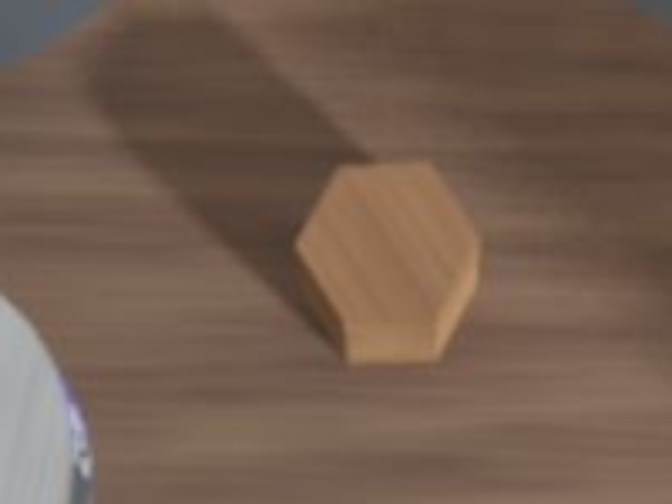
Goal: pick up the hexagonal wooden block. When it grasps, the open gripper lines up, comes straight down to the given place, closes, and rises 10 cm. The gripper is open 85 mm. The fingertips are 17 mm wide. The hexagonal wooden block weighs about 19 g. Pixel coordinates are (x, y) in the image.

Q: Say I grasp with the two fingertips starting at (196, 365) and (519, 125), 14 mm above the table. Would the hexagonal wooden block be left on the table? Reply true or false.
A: false
